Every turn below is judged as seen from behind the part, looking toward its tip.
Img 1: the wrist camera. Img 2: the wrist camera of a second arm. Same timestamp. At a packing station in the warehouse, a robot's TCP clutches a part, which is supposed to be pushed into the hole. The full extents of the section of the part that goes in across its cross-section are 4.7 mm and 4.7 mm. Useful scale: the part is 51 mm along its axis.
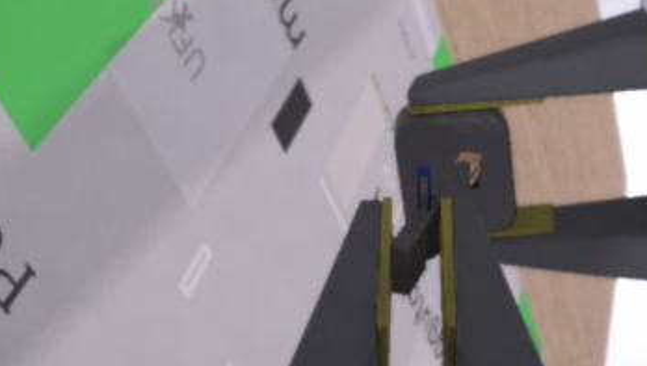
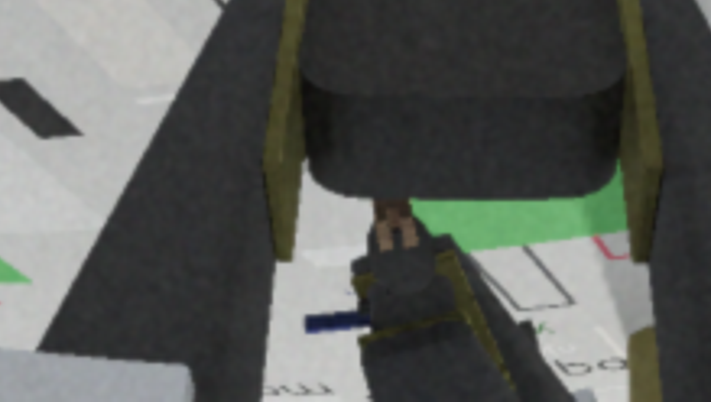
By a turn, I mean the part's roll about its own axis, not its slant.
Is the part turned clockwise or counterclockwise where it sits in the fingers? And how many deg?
1° counterclockwise
